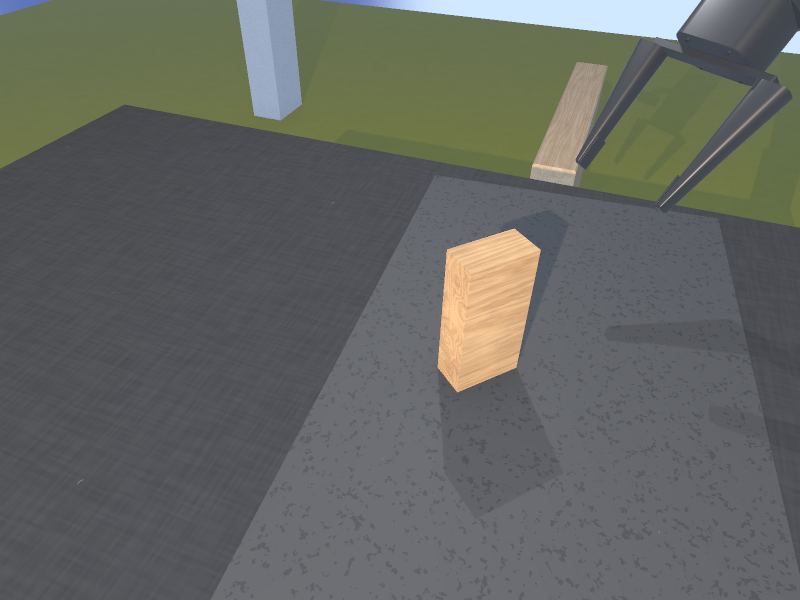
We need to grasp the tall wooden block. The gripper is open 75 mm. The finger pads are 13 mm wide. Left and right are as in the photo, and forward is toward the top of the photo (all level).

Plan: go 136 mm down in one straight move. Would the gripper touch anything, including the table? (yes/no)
yes
